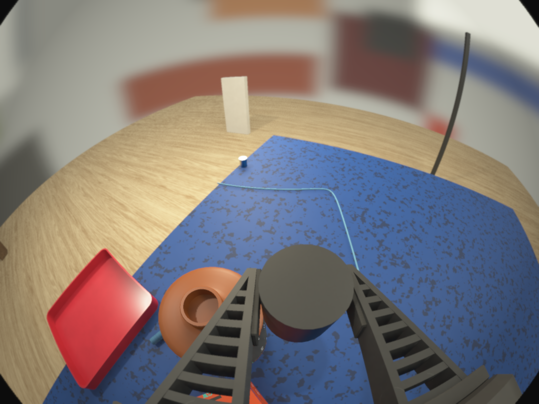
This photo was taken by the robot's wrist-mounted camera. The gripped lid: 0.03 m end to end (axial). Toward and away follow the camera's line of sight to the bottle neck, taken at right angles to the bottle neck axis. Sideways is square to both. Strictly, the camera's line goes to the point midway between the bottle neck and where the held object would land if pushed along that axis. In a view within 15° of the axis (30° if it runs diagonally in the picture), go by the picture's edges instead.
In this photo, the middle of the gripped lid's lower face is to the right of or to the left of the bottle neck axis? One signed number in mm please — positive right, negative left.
47.8
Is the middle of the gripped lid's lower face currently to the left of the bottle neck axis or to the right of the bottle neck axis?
Right
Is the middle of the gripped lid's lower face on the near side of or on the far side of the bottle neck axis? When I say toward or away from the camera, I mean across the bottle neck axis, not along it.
Near side
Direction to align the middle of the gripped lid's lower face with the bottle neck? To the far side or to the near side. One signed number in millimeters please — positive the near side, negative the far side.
-31.9
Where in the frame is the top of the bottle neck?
(200, 305)
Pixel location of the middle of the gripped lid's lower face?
(298, 308)
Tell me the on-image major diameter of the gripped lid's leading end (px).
71 px
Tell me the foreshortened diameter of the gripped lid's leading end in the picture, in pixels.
64 px
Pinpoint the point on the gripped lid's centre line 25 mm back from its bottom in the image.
(305, 288)
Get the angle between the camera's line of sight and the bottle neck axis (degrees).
26°
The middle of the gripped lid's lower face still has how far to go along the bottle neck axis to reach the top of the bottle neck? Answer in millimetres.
24.6 mm
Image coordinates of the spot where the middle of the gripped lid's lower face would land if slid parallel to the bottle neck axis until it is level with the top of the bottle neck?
(293, 321)
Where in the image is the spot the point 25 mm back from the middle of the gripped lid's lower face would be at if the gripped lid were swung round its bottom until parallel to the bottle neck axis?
(305, 288)
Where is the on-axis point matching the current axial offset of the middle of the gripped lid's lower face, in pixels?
(186, 289)
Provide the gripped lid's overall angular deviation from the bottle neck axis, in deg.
0°
